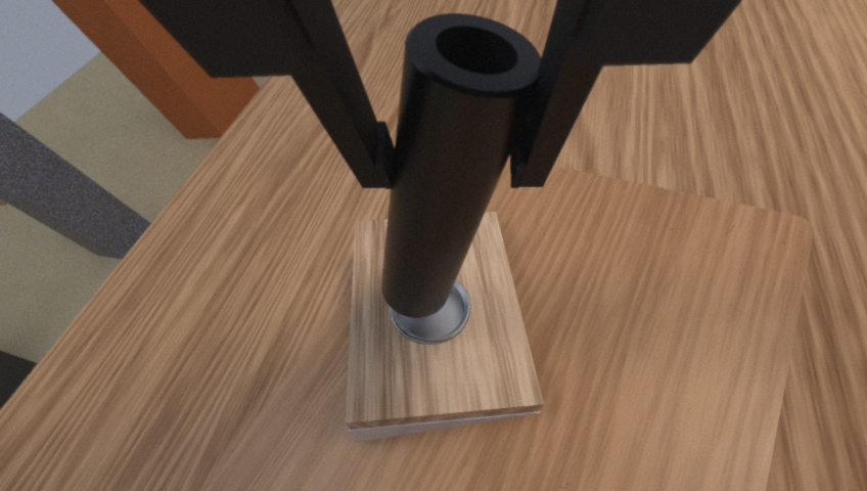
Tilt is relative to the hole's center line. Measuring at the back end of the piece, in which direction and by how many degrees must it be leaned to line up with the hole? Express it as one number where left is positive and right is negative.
+9°
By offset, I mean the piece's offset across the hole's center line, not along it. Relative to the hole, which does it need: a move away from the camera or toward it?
away
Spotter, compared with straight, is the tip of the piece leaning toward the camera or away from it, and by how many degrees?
Away from the camera, 5°
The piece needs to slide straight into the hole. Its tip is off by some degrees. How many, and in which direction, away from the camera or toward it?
5 degrees, away from the camera.
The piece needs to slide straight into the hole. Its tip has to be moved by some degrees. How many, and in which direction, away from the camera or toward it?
5 degrees, toward the camera.
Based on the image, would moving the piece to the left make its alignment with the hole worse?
Yes
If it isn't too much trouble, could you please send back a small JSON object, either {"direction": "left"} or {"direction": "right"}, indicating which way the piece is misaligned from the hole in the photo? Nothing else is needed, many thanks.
{"direction": "left"}
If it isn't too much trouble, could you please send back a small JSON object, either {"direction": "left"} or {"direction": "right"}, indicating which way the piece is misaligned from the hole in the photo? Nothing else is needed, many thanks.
{"direction": "left"}
